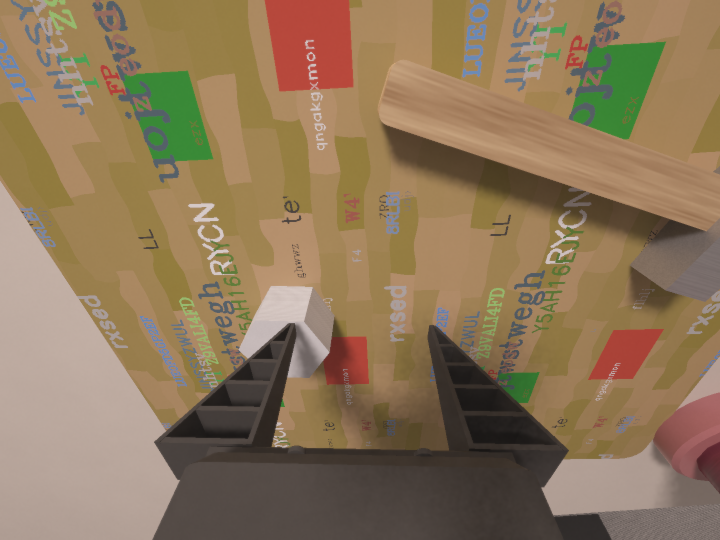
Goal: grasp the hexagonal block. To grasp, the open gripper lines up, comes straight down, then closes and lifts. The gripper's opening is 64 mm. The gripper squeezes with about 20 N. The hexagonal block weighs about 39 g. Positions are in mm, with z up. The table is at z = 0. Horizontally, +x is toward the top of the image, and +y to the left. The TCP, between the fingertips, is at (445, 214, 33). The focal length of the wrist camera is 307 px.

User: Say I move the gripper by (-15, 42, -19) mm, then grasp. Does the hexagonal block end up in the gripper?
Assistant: Yes

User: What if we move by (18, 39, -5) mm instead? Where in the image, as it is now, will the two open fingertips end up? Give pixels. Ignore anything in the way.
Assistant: (211, 292) and (347, 294)

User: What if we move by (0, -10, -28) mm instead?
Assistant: (324, 294) and (438, 296)

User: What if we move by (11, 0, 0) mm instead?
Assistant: (292, 311) and (430, 313)

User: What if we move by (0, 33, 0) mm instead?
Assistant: (227, 328) and (358, 330)
